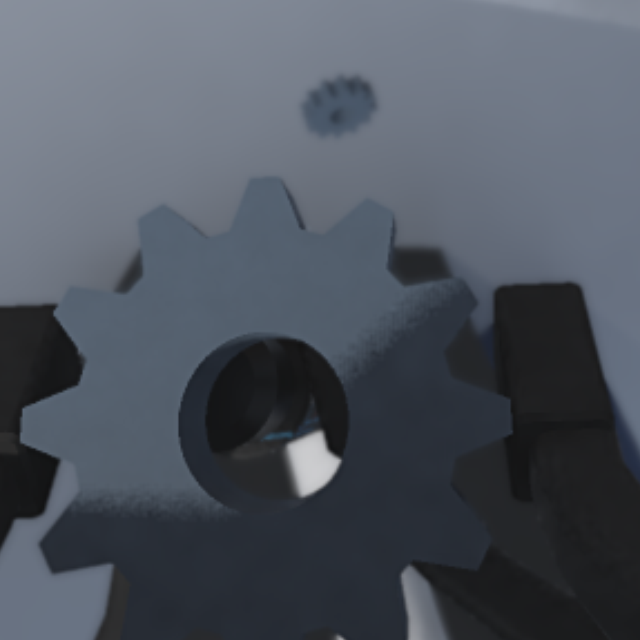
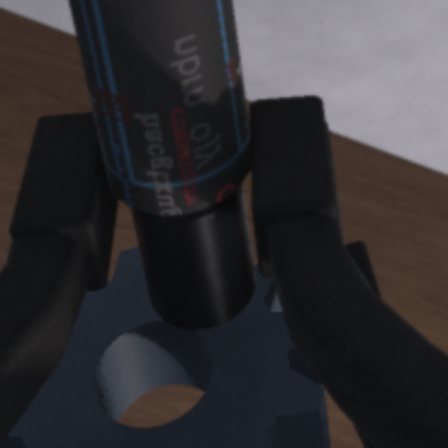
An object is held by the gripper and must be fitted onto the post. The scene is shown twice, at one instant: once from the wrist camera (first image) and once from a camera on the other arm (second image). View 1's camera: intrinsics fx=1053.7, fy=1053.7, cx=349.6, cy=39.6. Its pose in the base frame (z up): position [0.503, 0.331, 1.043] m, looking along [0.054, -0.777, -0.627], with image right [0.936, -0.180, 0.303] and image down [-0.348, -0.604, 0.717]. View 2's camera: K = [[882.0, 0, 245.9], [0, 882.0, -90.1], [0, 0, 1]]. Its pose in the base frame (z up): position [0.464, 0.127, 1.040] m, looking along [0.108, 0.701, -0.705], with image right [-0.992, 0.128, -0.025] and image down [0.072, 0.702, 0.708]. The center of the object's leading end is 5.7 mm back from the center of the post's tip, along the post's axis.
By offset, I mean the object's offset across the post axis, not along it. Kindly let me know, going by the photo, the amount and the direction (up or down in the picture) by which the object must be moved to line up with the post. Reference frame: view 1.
Up, 2.9 mm
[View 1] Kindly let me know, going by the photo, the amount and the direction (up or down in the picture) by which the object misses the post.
Down, 2.9 mm
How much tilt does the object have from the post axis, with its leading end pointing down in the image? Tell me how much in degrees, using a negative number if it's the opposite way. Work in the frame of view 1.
0.0
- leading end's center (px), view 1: [280, 417]
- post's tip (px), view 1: [210, 384]
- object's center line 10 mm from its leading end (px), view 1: [265, 420]
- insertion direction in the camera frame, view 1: [0.06, 0.31, 0.95]
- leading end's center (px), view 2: [153, 370]
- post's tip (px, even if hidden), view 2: [204, 296]
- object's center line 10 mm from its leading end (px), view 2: [166, 427]
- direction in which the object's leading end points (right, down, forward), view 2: [-0.11, -0.91, -0.41]
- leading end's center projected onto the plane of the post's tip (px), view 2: [146, 336]
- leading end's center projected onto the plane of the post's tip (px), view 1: [288, 415]
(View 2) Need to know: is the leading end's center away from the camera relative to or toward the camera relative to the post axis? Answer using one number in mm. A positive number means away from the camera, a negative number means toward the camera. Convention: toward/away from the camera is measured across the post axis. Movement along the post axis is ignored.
-3.3
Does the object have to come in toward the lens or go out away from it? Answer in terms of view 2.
out
